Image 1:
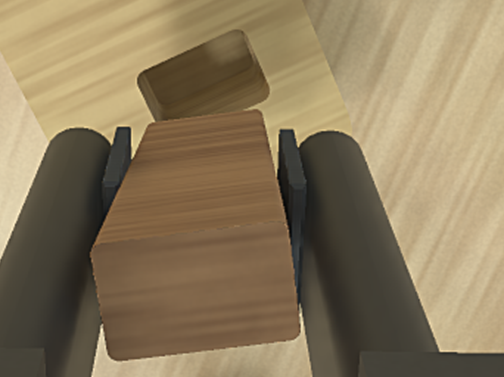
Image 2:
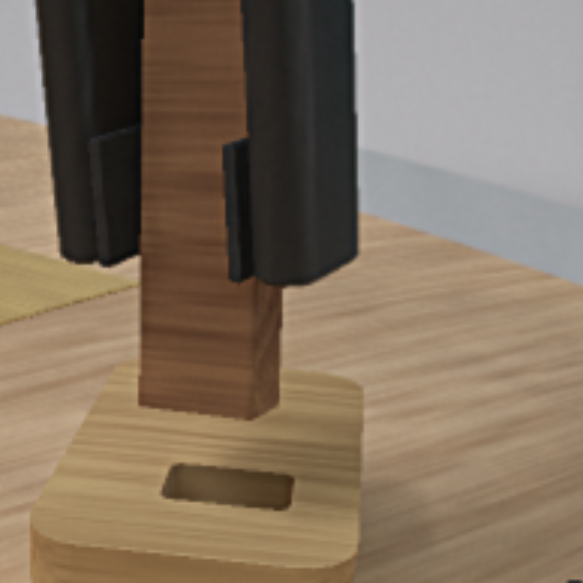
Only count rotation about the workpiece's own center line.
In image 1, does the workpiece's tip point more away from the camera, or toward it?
away
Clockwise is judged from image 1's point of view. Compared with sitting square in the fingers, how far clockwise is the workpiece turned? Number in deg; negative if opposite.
-8
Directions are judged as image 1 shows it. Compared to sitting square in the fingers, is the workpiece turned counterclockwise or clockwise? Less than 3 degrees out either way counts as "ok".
counterclockwise
